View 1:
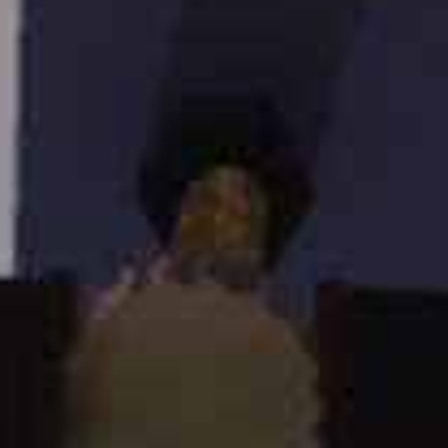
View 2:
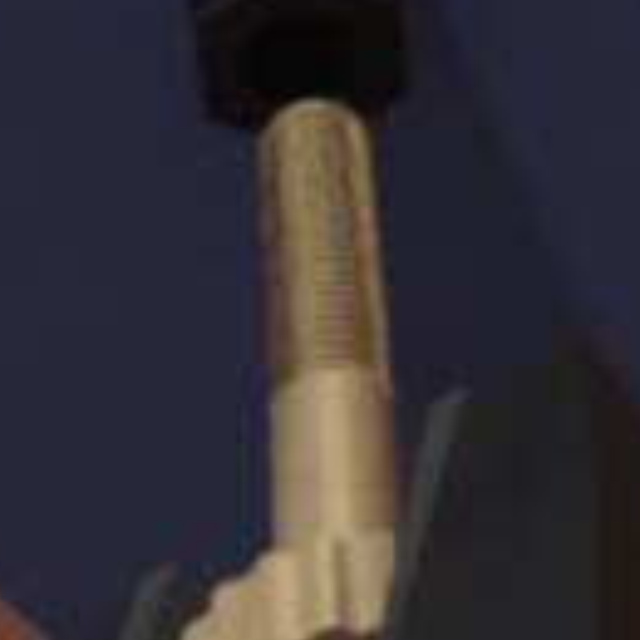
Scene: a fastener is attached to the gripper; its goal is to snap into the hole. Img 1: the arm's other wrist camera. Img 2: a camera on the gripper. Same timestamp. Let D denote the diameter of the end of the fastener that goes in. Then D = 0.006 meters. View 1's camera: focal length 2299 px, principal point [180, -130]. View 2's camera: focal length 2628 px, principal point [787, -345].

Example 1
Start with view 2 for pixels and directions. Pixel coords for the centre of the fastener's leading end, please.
[315, 143]
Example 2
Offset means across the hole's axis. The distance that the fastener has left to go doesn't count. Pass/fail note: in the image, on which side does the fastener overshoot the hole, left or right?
Right
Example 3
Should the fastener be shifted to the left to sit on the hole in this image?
Yes
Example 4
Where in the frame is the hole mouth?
[300, 60]
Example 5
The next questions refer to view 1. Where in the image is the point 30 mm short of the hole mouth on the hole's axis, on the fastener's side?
[227, 308]
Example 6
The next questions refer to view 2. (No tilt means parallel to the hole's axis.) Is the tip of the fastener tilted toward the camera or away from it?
away
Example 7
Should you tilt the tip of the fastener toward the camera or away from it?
toward
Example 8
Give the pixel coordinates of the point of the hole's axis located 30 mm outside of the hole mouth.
[303, 417]
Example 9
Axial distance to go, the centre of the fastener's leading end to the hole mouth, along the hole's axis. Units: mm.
7 mm
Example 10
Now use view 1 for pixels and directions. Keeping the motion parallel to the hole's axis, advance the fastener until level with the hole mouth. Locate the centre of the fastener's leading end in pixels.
[224, 184]
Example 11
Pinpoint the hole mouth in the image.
[225, 200]
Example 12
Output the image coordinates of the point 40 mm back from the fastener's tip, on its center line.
[195, 380]
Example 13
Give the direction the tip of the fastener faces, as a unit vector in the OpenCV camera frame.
[0.06, -0.10, 0.99]
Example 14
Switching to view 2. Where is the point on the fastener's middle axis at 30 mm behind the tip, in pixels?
[338, 513]
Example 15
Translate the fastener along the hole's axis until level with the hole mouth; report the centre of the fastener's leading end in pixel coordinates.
[314, 73]
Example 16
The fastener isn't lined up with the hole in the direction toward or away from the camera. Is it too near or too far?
Too far
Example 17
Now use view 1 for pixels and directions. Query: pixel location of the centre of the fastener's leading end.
[225, 205]
